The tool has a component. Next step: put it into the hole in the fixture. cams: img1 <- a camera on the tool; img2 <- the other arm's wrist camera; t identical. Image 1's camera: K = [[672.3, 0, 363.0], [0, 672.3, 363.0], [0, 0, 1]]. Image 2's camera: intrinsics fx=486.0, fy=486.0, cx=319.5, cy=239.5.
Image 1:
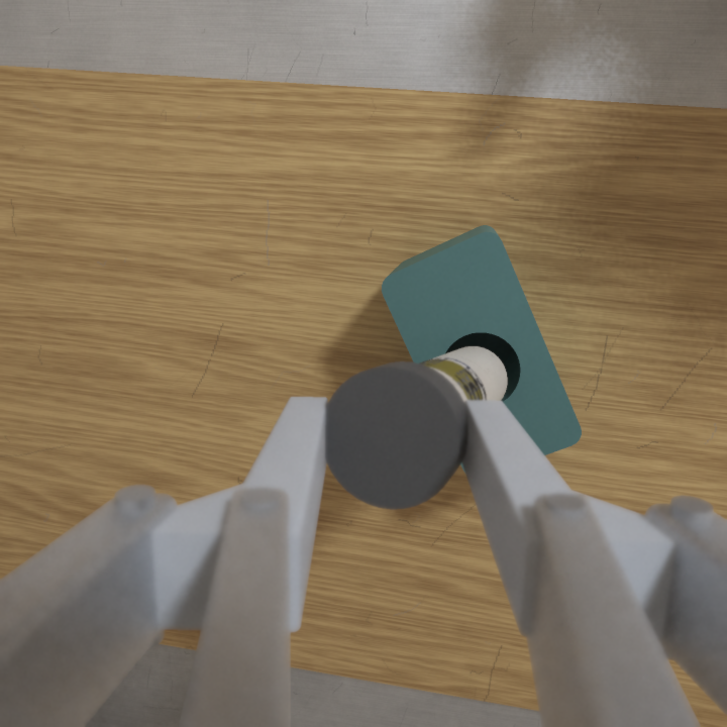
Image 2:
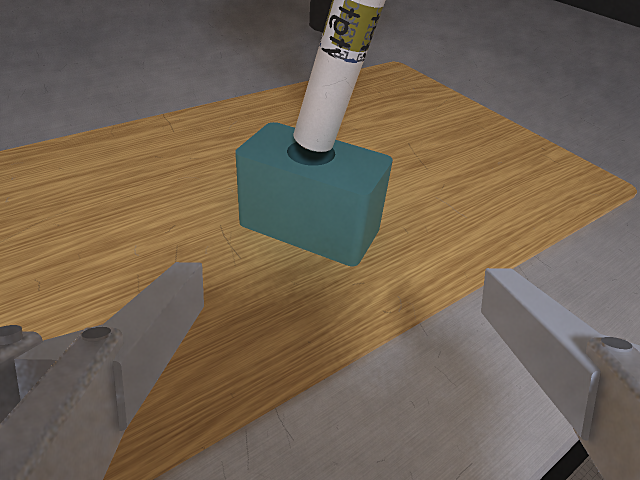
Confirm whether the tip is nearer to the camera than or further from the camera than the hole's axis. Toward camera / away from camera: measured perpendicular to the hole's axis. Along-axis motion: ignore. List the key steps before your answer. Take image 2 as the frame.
Image 2: tip at (312, 141), hole at (311, 152)
Image 1: tip at (473, 379), hole at (480, 370)
Let g be the gap along the axis, d the offset away from image 2's camera, and s the offset to the right in image 2
s ≈ 0.5 mm
In image 2 it looks 5.8 mm out along the axis: 0.85 g + 0.52 d = 5.8
In image 1 it looks -2.3 mm across the axis (right is positive): -0.72 d - 0.7 s = -2.3
Solving: g = 5.2 mm, d = 2.7 mm
Answer: Further
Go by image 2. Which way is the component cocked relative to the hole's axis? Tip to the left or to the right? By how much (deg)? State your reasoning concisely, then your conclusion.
Tip at (312, 141)
50 mm back along its center line: (342, 49)
If it were straight, that would be at (319, 44)
The difference has a component of 24.0 px to the right
At about 2.19 px/mm, that's 24.0 / 2.19 = 11.0 mm
Its rear end leans asin(11.0 / 50) = 13° that way, so its tip points to the left
Answer: 13° left
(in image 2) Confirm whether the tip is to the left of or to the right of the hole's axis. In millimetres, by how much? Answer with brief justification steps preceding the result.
Tip at (312, 141), hole at (311, 152)
Gap along the axis ≈ 5.1 mm
Pushed straight in, it lands at (312, 149)
Its miss has a component of 1.0 px to the right
Scale that way ≈ 1.89 px/mm
Offset = 1.0 / 1.89 = 0.5 mm
Answer: 0.5 mm right
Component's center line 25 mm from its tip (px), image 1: (459, 389)
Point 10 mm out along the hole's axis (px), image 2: (312, 135)
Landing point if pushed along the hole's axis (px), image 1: (473, 375)
